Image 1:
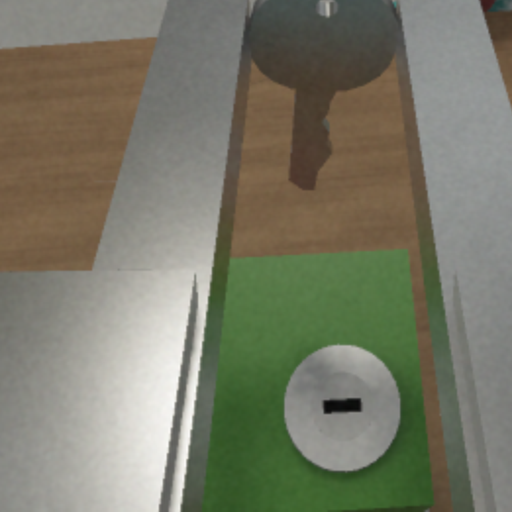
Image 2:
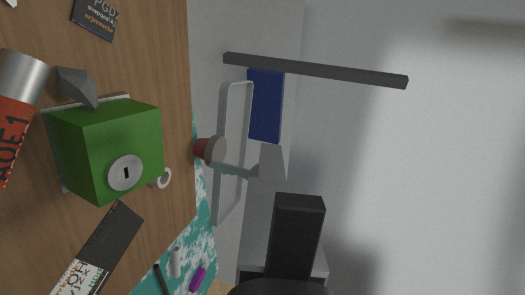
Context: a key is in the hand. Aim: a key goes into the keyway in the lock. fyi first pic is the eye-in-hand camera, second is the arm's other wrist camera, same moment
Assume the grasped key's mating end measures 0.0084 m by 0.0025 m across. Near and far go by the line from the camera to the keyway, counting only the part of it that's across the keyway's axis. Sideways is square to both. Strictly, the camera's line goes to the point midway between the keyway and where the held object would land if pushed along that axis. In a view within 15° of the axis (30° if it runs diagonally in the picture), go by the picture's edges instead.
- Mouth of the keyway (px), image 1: x=342, y=405
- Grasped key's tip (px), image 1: x=308, y=185
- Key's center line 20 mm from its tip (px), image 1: x=314, y=120
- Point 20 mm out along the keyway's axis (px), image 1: x=344, y=389
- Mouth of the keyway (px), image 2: x=126, y=172
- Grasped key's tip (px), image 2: x=209, y=165
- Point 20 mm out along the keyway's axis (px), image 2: x=146, y=182
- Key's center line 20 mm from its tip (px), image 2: x=235, y=171
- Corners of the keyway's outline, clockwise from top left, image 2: x=123, y=168, x=127, y=166, x=129, y=177, x=125, y=179
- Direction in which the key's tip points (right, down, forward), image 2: [-0.96, -0.24, 0.11]
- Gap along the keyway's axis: 44 mm
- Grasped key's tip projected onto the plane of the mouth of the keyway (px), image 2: x=166, y=148
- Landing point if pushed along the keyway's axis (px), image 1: x=309, y=250

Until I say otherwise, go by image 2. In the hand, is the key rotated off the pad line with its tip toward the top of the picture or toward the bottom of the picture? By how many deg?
Up, 5°

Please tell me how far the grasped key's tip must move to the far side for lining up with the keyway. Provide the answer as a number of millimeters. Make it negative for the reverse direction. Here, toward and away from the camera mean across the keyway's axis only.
-23

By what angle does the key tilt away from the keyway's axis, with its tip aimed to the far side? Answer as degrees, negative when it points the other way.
-16

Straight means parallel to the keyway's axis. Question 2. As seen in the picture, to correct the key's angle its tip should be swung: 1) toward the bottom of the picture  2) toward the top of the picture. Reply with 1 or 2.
2

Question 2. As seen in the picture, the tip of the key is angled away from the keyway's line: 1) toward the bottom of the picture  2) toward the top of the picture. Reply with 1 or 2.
1
